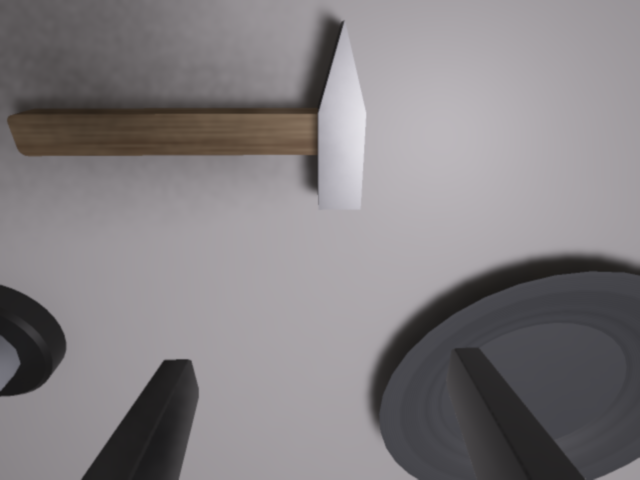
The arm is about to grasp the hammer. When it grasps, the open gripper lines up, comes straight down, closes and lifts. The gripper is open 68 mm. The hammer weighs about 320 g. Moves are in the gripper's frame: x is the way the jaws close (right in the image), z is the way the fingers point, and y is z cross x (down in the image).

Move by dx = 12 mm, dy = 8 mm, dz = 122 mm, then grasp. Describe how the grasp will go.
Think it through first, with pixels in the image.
Open fingertips: (277, 213) and (398, 209)
Their height above the table: 18 mm
Way in: clear.
The fingers overlap it by 5 mm from their tips.
Width at the pads: 22 mm
Once gripped, the pads press on it head-on.
Weight: about 320 g
Center of mass: (322, 137), 36 mm horizontally from the middle of where it's gripped
The pads can hold that.
Answer: It's held firmly, and lifts cleanly.

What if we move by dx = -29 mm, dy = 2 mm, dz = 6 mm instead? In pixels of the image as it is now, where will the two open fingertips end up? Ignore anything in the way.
(102, 368) and (340, 358)

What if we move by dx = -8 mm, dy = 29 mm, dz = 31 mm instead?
(208, 364) and (389, 357)
